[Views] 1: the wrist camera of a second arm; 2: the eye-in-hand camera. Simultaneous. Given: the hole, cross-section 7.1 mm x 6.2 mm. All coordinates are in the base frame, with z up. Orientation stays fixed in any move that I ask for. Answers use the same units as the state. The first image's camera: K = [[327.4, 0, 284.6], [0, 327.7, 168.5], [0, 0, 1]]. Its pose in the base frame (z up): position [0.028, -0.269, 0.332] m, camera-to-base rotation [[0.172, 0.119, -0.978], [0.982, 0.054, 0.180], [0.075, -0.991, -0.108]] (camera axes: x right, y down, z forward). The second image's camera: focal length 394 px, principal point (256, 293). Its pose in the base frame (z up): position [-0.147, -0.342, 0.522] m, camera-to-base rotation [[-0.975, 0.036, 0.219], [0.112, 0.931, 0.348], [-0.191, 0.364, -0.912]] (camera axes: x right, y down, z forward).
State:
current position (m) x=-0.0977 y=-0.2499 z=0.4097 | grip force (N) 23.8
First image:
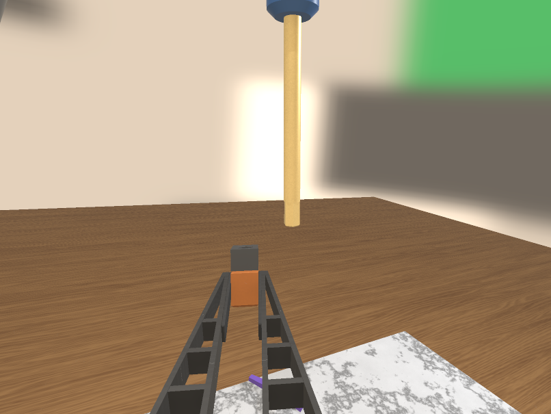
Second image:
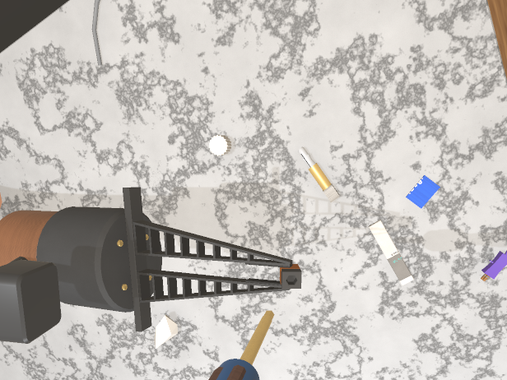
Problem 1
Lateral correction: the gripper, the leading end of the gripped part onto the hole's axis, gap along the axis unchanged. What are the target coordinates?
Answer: x=-0.1141 y=-0.2679 z=0.4050

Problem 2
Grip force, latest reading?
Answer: 23.8 N

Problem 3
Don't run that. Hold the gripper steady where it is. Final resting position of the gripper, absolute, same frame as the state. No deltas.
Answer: x=-0.0977 y=-0.2499 z=0.4097
